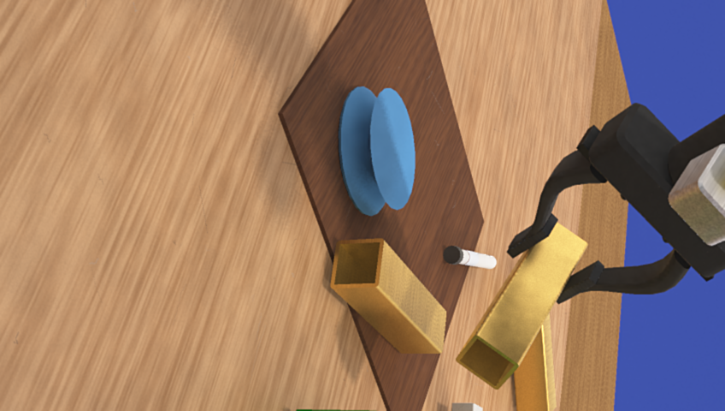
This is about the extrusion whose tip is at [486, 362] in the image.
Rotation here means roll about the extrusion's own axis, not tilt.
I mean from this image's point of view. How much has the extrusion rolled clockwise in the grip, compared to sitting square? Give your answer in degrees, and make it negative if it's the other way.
-15
